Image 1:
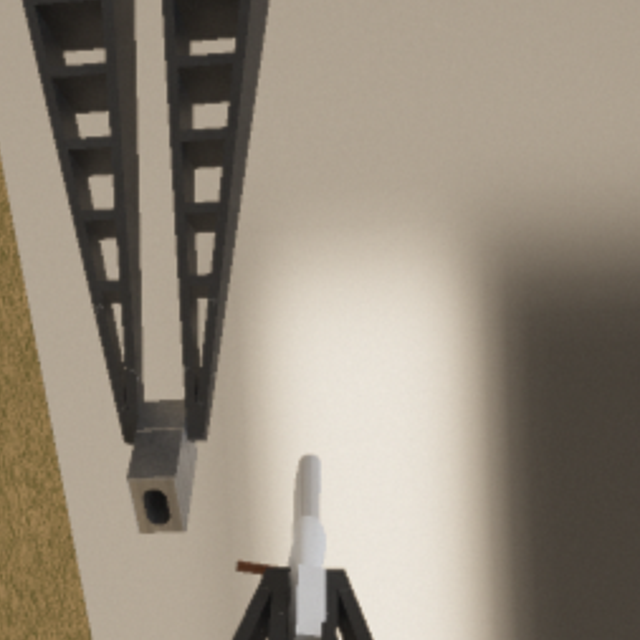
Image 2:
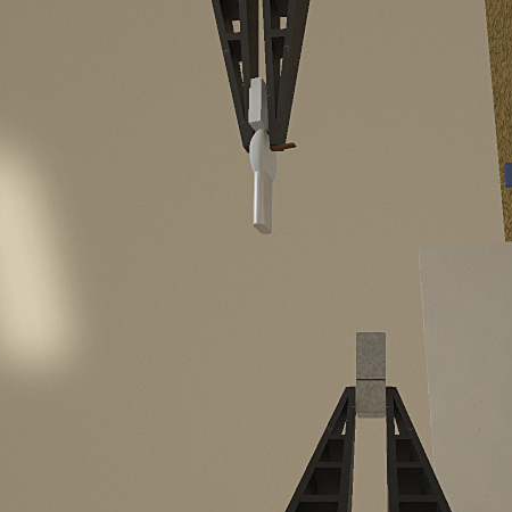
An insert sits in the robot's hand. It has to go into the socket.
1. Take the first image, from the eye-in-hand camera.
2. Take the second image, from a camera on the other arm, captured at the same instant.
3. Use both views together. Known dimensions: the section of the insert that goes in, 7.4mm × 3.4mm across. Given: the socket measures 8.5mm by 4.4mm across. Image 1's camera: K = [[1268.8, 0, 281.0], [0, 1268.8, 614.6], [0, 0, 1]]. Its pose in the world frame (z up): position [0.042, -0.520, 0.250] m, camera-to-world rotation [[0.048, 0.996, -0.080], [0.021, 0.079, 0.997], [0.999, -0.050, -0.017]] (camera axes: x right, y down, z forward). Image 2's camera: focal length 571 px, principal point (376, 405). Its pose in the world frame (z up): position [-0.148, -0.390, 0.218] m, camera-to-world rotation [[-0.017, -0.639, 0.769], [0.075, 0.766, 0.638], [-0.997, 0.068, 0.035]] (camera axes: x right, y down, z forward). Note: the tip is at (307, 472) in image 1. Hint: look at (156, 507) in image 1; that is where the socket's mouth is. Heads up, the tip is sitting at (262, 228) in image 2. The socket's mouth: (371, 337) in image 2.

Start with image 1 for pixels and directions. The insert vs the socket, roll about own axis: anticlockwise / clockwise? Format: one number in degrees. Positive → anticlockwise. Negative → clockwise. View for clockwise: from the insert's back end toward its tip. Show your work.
Across its tip, its midline runs from (296, 470) to (318, 473)
Matched to the socket, that would run from (296, 472) to (318, 471)
So it's rolled about 14° clockwise
=> -14
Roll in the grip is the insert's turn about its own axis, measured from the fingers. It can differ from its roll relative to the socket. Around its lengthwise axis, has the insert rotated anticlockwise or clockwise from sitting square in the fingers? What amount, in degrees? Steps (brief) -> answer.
Across its tip, its midline runs from (296, 470) to (318, 473)
Square in the fingers, that would run from (296, 472) to (318, 472)
So it's rolled about 10° clockwise
=> 10° clockwise
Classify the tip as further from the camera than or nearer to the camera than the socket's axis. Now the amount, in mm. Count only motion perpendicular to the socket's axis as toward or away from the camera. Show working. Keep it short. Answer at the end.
Image 1: tip at (307, 472), socket at (156, 507)
Image 2: tip at (262, 228), socket at (371, 337)
Let g be the gap along the axis, d the offset away from image 1's camera, and s the offset to the right in image 1
s ≈ 24.1 mm
In image 1 it looks -9.3 mm out along the axis: 0.65 g + 0.76 d - 0.06 s = -9.3
In image 2 it looks 29.9 mm out along the axis: 0.96 g - 0.27 d - 0.06 s = 29.9
Solving: g = 24.0 mm, d = -30.8 mm
=> 30.8 mm nearer
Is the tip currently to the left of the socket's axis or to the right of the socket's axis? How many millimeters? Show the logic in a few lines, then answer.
Tip at (307, 472), socket at (156, 507)
Gap along the axis ≈ 24.1 mm
Pushed straight in, it lands at (311, 381)
Its miss has a component of 139.3 px to the right
Scale that way ≈ 5.78 px/mm
Offset = 139.3 / 5.78 = 24.1 mm
=> 24.1 mm right
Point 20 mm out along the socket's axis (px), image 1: (143, 582)
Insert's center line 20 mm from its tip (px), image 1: (305, 558)
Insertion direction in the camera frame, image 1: [0.04, -0.70, 0.71]
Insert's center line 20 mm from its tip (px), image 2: (263, 161)
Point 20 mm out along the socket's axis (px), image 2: (371, 277)
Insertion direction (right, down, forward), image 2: [0.00, 0.99, -0.16]
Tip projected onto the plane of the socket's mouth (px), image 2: (259, 312)
